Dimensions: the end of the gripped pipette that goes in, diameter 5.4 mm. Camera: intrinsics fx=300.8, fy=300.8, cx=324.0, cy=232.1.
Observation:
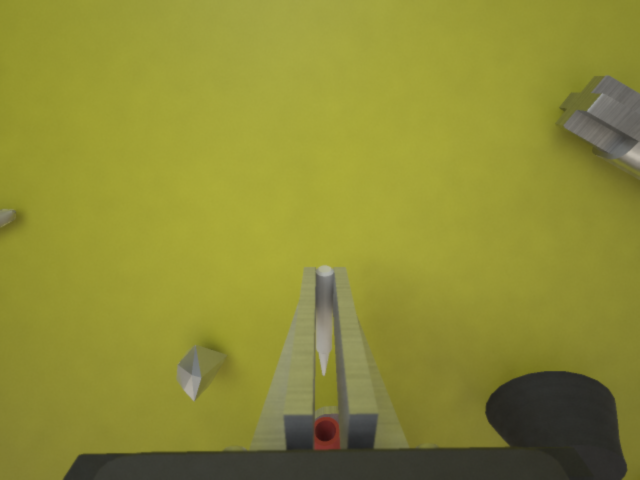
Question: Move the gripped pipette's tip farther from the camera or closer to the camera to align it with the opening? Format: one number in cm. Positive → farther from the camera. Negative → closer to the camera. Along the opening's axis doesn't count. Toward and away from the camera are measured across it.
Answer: -1.1

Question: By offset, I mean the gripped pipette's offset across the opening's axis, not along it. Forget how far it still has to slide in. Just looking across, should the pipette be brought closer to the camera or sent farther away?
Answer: closer

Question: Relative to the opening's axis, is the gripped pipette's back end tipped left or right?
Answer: right

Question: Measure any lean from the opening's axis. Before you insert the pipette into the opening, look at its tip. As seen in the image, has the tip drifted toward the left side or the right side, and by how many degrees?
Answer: The left side, 4 degrees

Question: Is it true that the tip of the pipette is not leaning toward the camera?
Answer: Yes

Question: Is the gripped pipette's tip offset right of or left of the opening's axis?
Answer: right
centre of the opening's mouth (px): [325, 430]
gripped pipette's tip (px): [323, 374]
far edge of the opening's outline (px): [324, 420]
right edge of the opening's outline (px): [336, 429]
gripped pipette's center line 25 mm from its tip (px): [324, 334]
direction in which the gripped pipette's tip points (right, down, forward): [-0.01, 0.90, 0.44]
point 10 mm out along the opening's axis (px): [323, 415]
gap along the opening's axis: 2.2 cm
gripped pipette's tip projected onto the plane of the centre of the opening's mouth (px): [327, 407]
